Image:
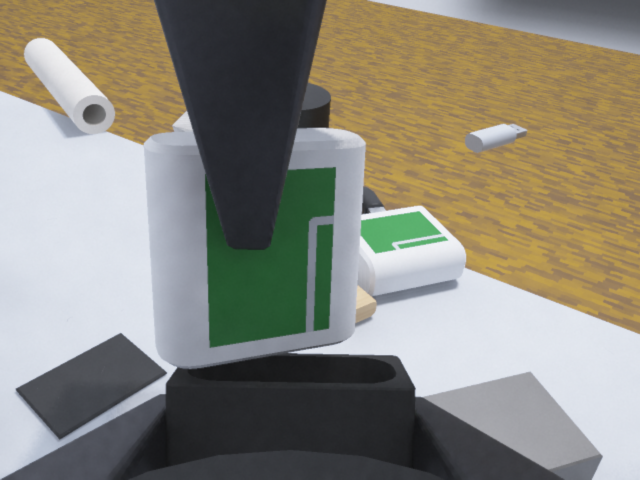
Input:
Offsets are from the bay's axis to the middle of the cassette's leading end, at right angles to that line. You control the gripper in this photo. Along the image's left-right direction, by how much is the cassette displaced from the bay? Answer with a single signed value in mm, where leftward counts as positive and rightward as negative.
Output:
+7.7 mm
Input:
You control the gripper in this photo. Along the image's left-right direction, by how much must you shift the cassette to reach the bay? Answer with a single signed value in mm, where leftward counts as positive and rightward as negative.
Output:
-7.7 mm
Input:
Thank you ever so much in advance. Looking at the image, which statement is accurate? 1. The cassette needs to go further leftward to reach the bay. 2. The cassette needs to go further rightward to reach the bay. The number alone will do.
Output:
2
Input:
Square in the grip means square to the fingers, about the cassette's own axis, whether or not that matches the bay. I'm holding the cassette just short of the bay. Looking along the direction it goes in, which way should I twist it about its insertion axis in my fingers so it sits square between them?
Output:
Clockwise
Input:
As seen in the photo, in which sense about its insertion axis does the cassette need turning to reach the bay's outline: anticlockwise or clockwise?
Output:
clockwise
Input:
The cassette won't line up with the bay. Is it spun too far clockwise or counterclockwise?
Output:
It's spun 22° too far counterclockwise.
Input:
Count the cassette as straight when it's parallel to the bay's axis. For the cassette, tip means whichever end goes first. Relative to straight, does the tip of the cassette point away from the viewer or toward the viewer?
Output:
away
